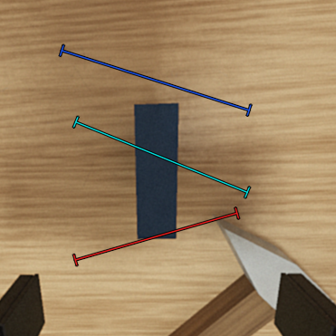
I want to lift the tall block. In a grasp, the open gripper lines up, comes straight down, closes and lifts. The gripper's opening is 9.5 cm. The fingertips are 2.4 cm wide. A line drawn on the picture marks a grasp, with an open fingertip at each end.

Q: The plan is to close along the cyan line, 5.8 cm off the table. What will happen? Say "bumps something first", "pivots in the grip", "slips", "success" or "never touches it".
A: success
